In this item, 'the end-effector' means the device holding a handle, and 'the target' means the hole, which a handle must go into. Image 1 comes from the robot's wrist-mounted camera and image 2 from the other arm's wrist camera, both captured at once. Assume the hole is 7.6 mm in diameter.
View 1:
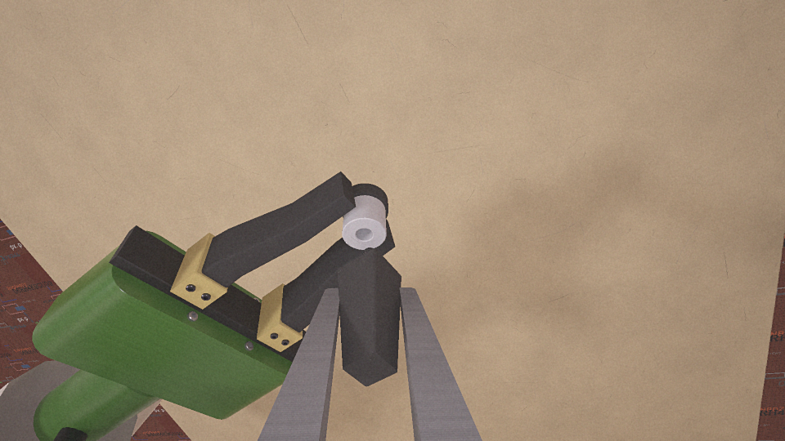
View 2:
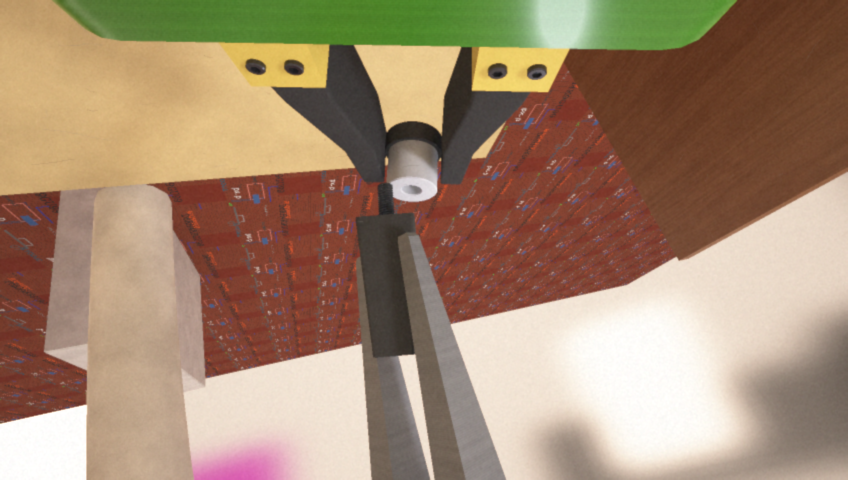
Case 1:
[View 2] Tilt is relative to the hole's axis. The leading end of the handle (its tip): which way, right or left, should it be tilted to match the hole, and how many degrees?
Right, 6.8°
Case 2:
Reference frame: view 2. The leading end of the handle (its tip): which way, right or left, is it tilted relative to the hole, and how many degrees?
Left, 6.8°
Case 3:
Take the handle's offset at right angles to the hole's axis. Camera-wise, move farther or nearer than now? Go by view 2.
Farther
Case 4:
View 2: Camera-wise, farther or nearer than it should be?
Nearer
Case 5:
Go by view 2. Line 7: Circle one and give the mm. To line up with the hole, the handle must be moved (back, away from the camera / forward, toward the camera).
Back, away from the camera, 3.4 mm
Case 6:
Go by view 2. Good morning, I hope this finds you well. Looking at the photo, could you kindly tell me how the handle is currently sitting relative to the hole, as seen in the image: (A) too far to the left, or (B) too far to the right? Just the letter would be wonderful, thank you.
A
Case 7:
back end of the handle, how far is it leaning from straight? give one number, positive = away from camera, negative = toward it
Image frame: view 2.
+4.7°
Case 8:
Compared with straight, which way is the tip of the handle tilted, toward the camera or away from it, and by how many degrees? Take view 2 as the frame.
Toward the camera, 4.7°
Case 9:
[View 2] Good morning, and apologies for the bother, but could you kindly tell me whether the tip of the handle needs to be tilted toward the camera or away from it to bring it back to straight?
Away
